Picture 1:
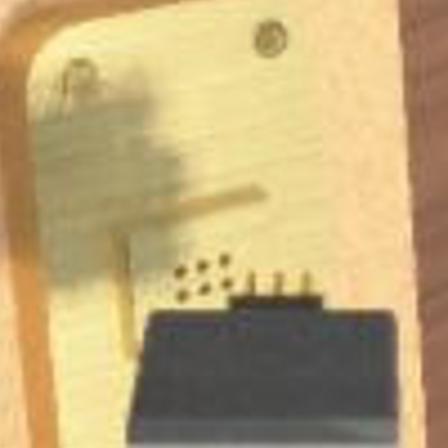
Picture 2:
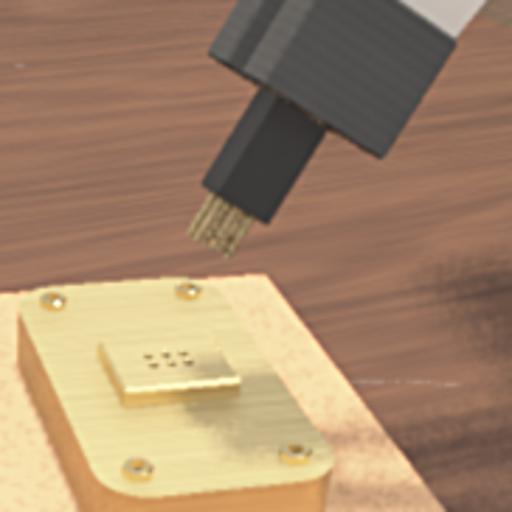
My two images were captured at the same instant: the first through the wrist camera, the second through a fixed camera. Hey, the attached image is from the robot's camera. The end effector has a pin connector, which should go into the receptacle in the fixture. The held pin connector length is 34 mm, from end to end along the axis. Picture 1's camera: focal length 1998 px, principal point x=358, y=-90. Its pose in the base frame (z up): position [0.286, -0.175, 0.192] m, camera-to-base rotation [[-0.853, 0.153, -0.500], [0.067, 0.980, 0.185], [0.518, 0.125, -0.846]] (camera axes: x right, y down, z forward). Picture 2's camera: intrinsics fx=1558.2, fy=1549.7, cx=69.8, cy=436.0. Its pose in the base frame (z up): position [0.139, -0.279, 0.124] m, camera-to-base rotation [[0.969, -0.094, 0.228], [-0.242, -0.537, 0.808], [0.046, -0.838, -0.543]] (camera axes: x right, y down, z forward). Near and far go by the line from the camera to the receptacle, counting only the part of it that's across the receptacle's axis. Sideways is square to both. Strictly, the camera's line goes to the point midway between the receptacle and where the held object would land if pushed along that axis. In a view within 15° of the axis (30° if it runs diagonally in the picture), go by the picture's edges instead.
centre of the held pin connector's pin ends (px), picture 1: x=278, y=287
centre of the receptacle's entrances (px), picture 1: x=204, y=278
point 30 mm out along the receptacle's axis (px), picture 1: x=356, y=372
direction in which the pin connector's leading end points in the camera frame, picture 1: [0.00, -0.32, 0.95]
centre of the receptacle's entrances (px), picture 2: x=168, y=359
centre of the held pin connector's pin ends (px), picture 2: x=208, y=245
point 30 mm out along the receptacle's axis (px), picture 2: x=187, y=158
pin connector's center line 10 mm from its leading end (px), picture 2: x=249, y=179
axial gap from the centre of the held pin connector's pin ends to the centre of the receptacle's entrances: 20.1 mm
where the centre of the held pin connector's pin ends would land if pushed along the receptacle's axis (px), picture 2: x=194, y=378
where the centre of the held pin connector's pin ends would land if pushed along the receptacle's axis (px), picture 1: x=182, y=230

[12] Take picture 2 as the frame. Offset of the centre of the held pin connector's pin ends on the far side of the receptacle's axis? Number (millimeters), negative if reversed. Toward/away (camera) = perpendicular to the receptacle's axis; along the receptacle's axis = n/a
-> -4.6

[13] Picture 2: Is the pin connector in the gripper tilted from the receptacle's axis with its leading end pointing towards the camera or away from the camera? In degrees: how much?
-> 20 deg towards

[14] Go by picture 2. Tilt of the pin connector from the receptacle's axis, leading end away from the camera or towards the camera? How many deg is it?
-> 20 deg towards

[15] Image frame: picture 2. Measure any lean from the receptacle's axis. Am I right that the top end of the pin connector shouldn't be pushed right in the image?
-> Yes

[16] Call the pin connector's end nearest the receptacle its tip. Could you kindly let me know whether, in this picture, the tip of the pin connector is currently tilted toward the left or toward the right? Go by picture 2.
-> The tip is tilted toward the left.

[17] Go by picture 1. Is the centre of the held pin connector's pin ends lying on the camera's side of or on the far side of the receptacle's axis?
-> camera's side

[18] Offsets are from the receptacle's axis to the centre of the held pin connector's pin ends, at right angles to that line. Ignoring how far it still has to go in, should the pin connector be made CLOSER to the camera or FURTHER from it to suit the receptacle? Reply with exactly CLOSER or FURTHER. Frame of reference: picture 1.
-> FURTHER
